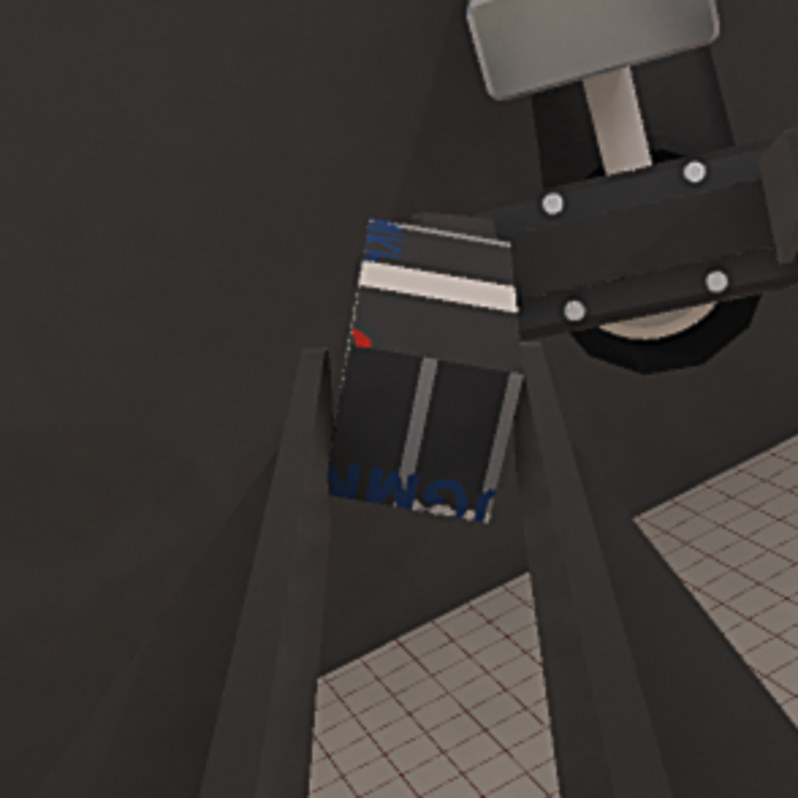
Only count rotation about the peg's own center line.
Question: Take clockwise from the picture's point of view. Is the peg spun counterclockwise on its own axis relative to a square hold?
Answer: no
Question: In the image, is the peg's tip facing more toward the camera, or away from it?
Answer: away
